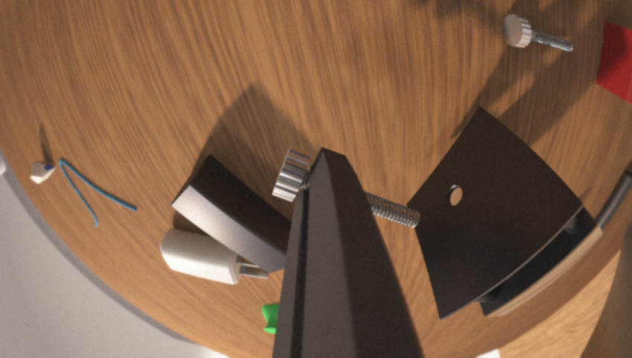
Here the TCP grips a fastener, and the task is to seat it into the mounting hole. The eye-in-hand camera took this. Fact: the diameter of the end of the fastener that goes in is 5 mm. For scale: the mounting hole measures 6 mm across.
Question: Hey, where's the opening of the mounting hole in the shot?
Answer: [454, 195]
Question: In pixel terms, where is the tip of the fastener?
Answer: [414, 219]
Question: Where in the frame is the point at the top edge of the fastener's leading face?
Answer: [418, 211]
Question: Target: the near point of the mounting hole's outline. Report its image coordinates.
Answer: [460, 197]
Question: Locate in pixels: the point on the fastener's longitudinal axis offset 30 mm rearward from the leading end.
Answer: [313, 181]
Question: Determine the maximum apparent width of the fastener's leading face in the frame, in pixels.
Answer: 18 px
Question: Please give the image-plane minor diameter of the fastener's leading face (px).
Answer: 10 px
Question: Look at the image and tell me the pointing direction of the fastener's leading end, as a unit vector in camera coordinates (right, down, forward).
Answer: [0.92, 0.36, 0.18]
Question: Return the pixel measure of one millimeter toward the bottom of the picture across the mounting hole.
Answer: 3.3
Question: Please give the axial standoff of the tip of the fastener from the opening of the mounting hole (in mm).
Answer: 11.6 mm
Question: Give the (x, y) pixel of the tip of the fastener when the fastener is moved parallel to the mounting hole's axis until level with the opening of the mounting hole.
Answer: [442, 228]
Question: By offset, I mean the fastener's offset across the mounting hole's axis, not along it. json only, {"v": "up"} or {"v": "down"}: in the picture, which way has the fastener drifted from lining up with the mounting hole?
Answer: {"v": "down"}
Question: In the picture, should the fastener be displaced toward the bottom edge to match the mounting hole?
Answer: No
